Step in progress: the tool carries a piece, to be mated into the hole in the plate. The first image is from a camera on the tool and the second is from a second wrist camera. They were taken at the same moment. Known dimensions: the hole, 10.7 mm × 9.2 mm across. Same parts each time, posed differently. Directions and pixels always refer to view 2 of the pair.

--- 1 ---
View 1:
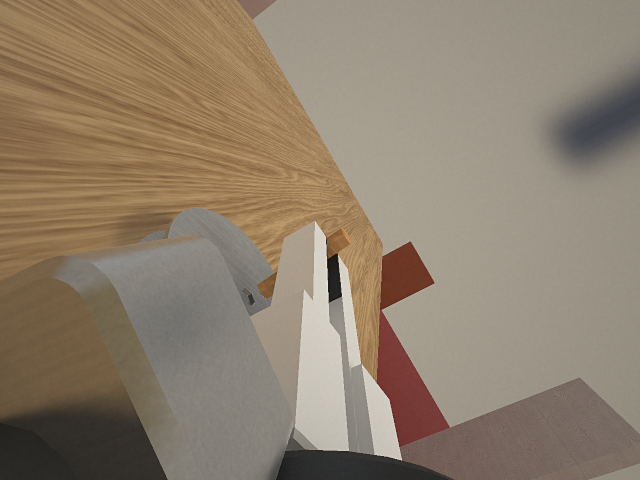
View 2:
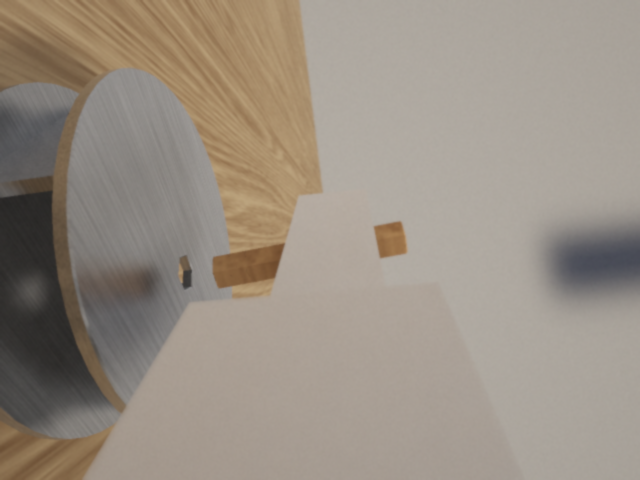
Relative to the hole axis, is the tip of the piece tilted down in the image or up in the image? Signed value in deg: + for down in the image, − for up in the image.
3.9
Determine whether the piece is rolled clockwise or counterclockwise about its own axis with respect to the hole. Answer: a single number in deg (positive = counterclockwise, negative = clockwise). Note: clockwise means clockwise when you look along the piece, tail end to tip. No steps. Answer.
-8.9
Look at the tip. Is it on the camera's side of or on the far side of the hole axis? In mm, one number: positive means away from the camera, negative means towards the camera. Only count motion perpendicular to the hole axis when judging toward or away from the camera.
-1.3
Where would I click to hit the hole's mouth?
[186, 272]

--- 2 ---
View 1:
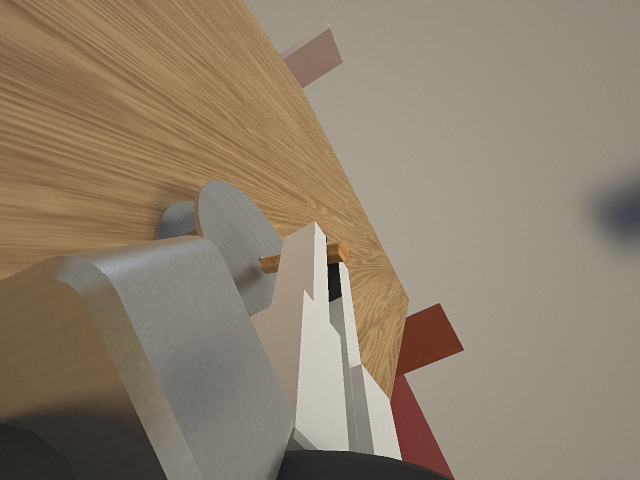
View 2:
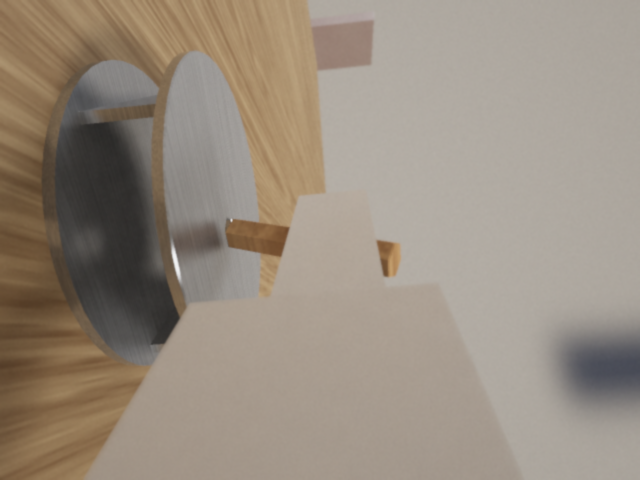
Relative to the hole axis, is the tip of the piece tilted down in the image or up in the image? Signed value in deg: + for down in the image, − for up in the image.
-11.3
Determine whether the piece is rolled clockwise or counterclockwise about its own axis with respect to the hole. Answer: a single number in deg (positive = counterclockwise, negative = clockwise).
6.0
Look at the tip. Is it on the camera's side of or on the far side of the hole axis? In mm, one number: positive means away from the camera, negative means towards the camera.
-4.0
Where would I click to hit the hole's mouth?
[229, 232]

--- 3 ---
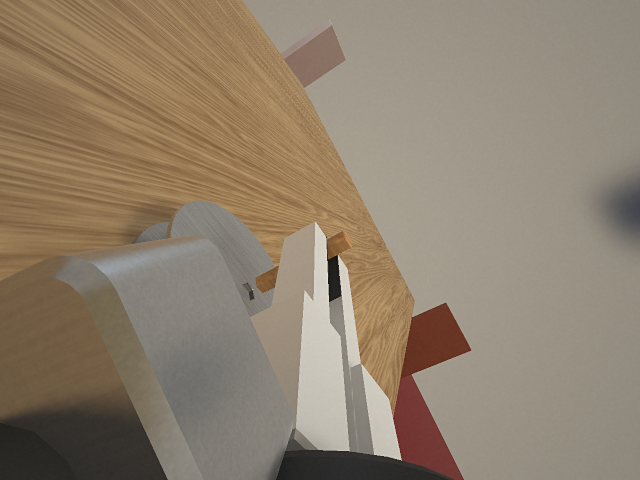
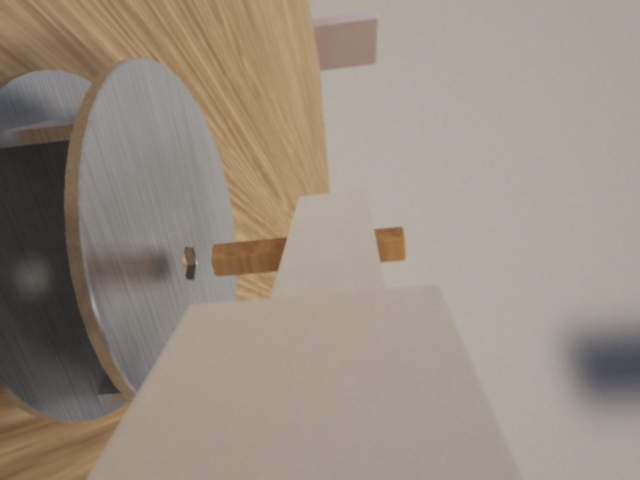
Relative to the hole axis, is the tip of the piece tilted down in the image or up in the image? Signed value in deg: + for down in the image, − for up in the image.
0.0
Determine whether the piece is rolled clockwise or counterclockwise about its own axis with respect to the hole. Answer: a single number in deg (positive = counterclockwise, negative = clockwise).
0.0
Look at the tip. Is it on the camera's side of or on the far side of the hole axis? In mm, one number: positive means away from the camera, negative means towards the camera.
0.0
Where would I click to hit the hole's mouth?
[190, 263]
